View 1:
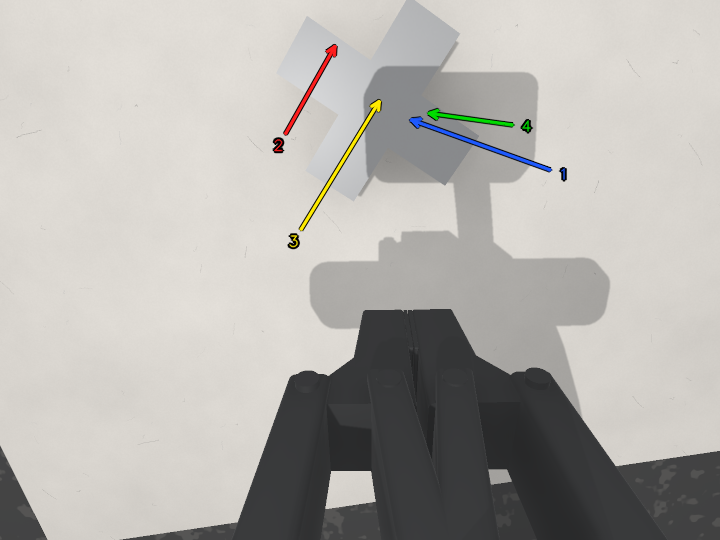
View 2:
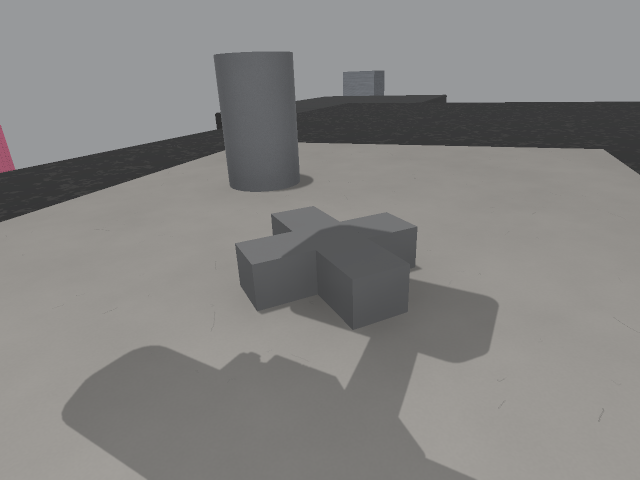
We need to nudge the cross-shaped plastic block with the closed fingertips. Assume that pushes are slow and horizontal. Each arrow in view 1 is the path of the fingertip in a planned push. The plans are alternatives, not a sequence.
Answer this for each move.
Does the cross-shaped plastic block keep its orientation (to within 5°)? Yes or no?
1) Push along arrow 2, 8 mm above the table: No
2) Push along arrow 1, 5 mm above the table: Yes
